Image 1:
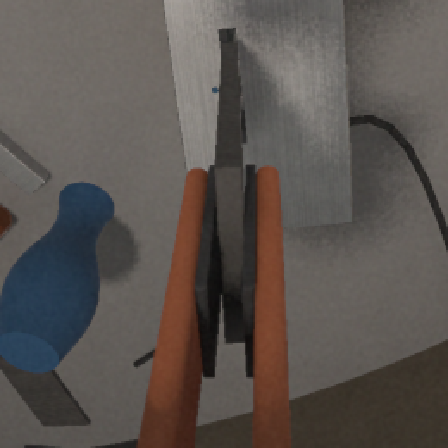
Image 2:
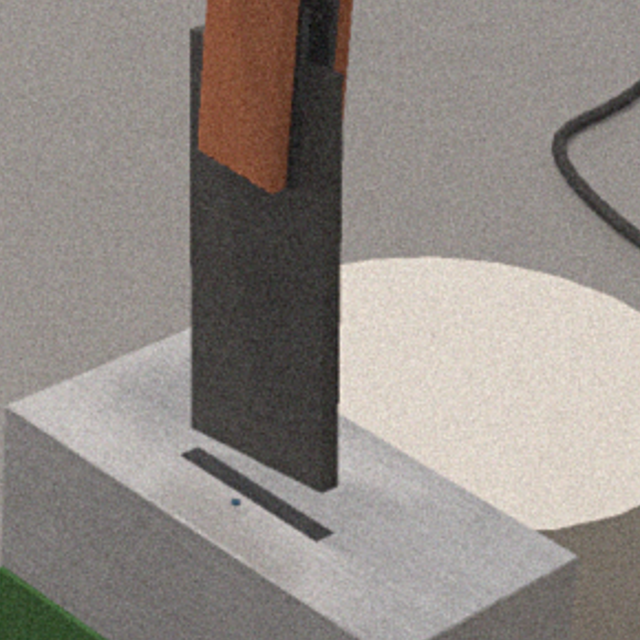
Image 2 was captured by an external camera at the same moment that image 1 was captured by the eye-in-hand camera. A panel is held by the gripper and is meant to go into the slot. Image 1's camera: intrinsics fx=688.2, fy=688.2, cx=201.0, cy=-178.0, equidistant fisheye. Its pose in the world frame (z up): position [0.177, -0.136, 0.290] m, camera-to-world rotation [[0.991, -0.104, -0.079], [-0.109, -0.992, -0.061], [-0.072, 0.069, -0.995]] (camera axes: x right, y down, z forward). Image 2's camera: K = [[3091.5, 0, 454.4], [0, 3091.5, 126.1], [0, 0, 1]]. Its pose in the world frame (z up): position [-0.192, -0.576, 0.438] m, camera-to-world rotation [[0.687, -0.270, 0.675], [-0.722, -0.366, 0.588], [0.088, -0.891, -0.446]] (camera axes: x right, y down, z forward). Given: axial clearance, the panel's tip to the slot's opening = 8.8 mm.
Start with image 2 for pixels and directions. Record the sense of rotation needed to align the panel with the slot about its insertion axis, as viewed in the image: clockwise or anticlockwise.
anticlockwise

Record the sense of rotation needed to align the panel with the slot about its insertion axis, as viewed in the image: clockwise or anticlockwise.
anticlockwise

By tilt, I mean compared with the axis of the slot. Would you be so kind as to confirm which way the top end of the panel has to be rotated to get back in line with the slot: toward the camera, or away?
Toward

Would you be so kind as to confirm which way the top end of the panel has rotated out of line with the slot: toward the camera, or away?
Away

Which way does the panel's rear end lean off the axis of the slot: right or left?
Left

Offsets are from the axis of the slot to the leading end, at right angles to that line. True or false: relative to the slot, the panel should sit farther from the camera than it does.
True

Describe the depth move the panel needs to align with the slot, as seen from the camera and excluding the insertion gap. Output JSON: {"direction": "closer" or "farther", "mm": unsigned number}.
{"direction": "farther", "mm": 0.9}

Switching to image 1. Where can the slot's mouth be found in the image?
[233, 88]

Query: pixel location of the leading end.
[232, 106]

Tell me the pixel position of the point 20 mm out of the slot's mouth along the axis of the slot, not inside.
[231, 121]

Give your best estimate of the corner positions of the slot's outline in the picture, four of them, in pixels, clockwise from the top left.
[217, 29], [235, 27], [247, 143], [230, 144]

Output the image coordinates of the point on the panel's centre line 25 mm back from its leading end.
[232, 139]

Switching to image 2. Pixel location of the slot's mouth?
[255, 493]

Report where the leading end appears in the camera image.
[263, 457]

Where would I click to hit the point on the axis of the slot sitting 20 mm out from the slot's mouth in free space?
[262, 404]

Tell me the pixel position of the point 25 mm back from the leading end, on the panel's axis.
[263, 337]

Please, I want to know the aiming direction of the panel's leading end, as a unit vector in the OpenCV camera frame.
[-0.03, 0.94, 0.34]

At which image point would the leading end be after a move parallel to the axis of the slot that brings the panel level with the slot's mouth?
[260, 496]

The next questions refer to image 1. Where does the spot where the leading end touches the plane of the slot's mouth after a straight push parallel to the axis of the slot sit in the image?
[233, 92]
